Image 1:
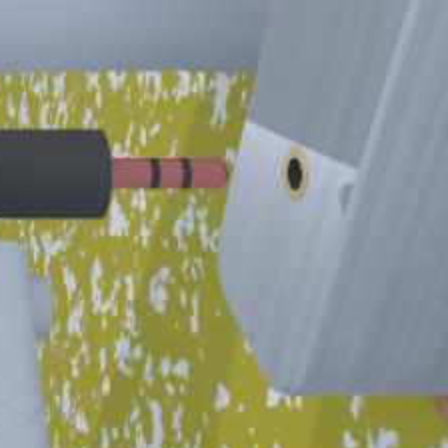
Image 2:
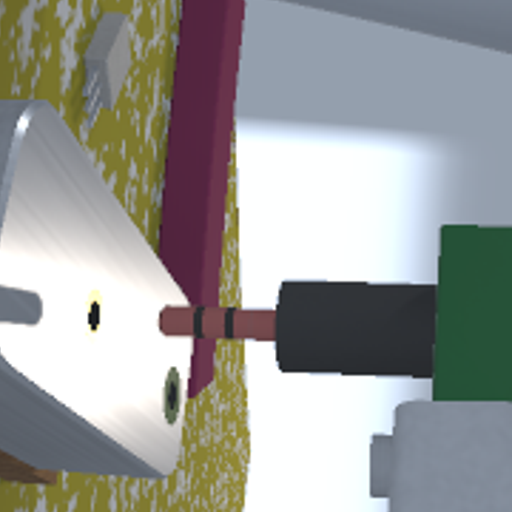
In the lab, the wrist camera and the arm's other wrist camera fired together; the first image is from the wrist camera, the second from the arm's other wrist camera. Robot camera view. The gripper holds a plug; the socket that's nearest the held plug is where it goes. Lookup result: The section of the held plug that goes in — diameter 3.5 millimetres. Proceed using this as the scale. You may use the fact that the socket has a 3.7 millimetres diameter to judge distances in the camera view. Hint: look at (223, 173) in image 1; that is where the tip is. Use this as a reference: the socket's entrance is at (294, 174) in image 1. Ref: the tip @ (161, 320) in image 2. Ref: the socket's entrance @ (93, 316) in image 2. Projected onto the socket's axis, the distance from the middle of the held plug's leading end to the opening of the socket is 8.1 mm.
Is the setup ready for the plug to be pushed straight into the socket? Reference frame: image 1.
Yes. It's lined up and straight, so guide it straight in.
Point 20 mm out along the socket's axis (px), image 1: (118, 173)
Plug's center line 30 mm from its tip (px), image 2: (430, 331)
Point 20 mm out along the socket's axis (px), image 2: (264, 324)
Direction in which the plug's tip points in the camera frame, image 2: [-1.00, -0.03, 0.02]
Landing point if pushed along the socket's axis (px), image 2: (94, 317)
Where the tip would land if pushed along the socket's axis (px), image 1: (295, 173)
